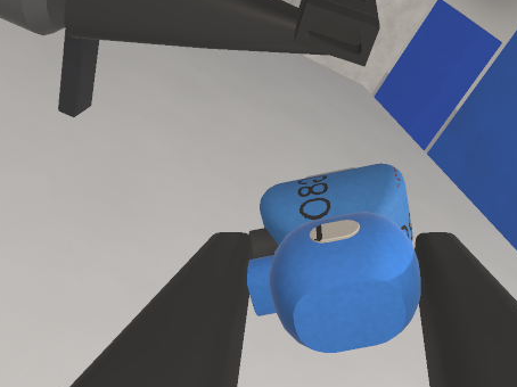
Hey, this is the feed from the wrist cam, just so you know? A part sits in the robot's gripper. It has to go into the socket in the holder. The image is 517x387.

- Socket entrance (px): (336, 35)
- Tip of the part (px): (332, 183)
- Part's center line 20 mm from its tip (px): (340, 243)
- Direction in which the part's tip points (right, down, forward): [-0.04, -0.48, 0.88]
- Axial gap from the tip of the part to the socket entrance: 58 mm
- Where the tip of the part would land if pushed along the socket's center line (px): (332, 46)
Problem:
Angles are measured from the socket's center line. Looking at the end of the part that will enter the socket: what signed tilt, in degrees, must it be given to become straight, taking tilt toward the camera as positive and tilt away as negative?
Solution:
9°
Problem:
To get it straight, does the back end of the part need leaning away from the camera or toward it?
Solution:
Away from the camera
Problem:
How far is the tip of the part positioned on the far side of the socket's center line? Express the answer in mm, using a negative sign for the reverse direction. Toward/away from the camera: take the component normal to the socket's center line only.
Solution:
2
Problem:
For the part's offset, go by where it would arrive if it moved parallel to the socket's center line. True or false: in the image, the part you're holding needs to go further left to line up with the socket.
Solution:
False
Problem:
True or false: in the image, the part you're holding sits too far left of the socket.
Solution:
True
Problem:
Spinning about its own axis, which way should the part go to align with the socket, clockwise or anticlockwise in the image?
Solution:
It should go clockwise.
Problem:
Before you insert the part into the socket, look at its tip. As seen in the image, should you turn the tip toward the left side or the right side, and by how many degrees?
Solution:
The right side, 3 degrees
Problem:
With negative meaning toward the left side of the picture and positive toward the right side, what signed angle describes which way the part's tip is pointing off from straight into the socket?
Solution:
-3°
